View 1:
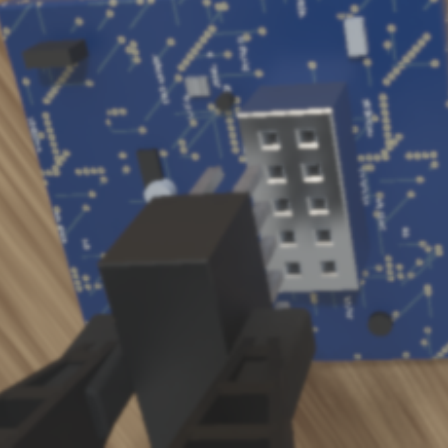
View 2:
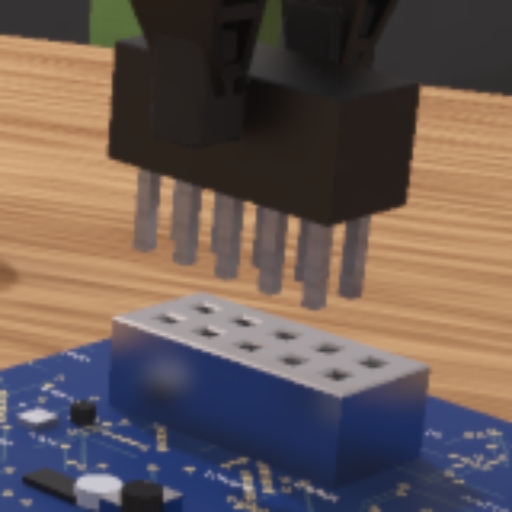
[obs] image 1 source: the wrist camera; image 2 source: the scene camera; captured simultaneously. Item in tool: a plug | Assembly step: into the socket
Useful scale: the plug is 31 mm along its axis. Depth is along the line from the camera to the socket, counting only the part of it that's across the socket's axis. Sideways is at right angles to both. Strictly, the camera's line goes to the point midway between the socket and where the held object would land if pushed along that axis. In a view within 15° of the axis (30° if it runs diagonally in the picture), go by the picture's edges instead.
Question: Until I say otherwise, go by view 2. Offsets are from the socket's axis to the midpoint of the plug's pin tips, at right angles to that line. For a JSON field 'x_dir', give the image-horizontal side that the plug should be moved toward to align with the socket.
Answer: right
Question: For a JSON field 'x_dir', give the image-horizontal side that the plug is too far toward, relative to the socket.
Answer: left
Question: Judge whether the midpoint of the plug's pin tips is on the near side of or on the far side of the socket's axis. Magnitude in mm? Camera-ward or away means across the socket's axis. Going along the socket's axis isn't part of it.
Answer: Near side, 4.9 mm
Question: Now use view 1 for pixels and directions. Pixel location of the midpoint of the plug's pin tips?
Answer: (250,241)
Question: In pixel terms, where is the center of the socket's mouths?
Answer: (299,206)
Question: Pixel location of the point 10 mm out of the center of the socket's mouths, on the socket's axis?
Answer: (284,235)
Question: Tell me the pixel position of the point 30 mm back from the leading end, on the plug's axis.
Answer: (182,369)
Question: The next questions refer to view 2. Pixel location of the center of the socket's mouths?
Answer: (267,339)
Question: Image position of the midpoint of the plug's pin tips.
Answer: (244,272)
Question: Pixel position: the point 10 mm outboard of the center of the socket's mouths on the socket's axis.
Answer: (272,274)
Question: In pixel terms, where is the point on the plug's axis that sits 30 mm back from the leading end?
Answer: (263,65)
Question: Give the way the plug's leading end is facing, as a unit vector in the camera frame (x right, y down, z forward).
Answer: [-0.04, 0.91, 0.41]
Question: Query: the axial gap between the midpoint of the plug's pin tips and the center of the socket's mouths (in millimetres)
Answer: 11.6 mm
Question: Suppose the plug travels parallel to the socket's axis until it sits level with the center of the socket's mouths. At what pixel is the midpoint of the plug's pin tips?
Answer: (239,348)
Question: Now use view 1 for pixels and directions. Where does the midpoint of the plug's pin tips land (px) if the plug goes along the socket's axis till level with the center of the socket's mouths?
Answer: (270,207)
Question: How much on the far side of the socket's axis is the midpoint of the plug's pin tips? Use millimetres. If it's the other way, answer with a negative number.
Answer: 3.4
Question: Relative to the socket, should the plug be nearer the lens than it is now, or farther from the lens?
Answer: Nearer
